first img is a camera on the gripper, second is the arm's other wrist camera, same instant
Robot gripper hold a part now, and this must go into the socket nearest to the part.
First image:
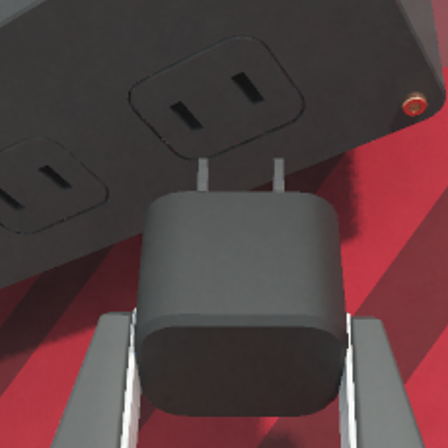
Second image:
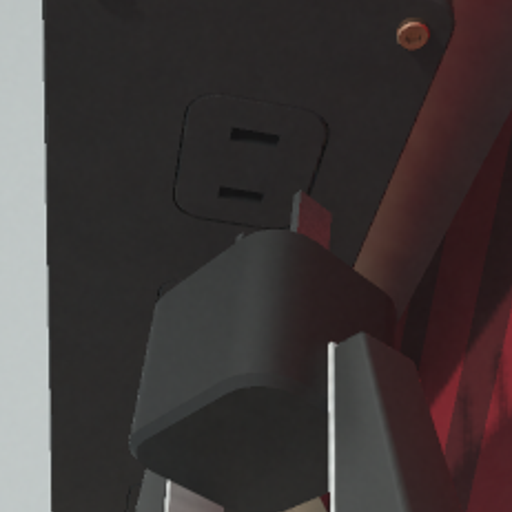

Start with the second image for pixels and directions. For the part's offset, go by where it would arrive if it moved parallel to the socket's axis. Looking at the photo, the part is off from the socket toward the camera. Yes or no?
Yes
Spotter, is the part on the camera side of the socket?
Yes
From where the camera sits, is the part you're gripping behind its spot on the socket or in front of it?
In front
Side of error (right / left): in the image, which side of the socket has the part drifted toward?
Right
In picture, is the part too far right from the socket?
Yes
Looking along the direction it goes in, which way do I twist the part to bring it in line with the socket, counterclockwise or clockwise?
Twist it 32° counterclockwise.
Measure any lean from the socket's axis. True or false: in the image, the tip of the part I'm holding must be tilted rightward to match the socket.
False
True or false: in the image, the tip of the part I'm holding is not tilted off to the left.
True
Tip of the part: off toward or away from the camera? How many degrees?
Away, 3°
